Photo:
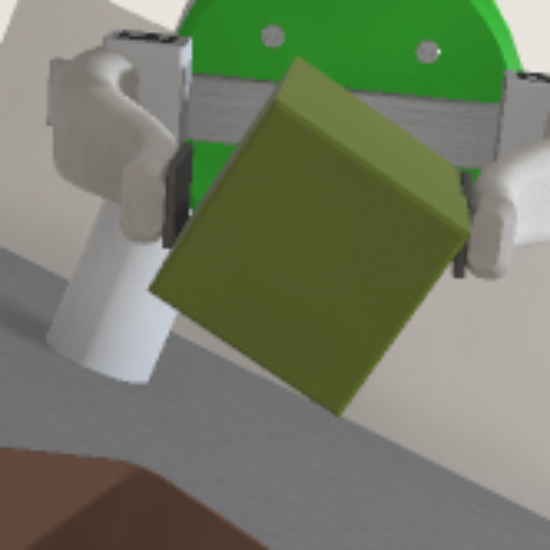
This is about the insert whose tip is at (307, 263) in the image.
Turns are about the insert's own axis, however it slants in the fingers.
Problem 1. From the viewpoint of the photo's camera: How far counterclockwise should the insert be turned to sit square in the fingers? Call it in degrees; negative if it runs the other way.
29
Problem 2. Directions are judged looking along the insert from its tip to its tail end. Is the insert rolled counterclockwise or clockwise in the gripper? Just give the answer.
Clockwise
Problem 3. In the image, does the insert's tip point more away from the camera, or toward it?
Toward
